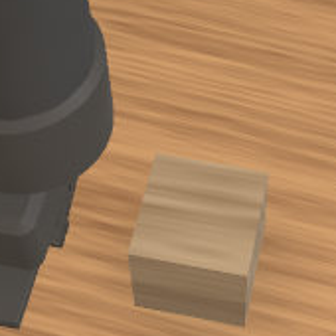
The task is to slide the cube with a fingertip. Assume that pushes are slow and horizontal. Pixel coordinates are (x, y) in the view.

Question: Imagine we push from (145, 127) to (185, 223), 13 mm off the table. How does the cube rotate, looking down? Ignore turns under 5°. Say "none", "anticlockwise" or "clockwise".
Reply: anticlockwise
